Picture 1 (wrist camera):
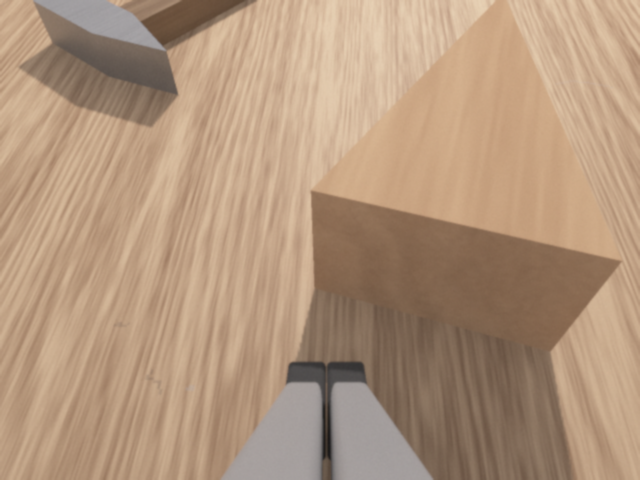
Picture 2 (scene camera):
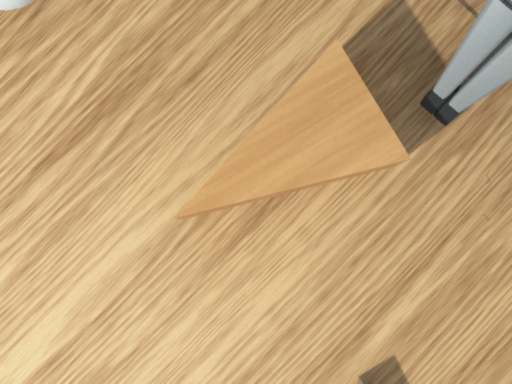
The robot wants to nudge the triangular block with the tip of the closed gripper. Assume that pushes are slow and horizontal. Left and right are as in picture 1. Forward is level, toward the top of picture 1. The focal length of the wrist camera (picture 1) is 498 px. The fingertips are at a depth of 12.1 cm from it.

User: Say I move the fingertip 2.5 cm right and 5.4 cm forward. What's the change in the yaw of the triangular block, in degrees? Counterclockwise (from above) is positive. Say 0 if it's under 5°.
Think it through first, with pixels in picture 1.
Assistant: The push goes from (326, 388) to (405, 218).
In picture 1, it goes mostly up.
The center of mass is at (460, 178). Projected to the push's height, it's at (453, 204).
The push's line passes left of the center of mass.
Pushing up, left of the center of mass, turns it clockwise.
Answer: -7
